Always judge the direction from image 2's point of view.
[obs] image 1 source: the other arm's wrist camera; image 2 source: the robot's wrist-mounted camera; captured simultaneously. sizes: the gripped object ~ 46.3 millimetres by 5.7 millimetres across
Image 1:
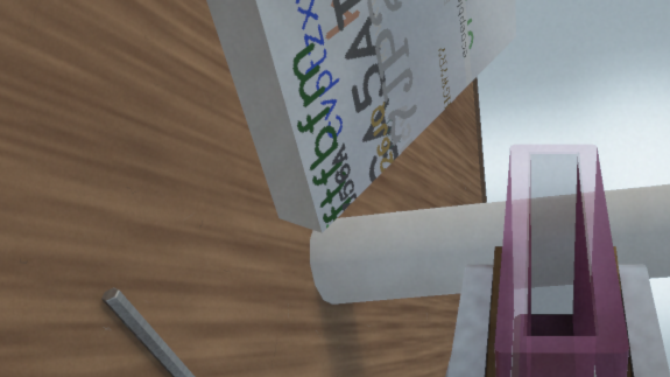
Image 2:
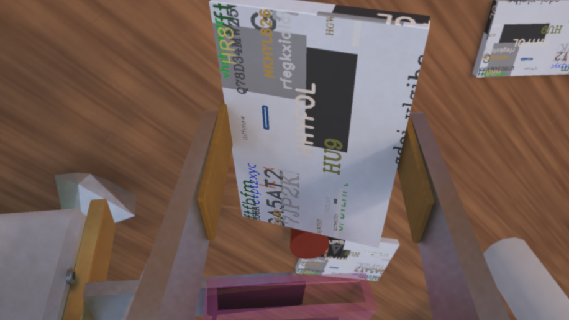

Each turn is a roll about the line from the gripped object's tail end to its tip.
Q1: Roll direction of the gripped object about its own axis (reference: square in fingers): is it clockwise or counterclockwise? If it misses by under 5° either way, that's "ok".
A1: Clockwise

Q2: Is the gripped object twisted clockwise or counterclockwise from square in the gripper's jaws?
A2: Clockwise

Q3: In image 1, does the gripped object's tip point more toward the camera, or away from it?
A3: Away
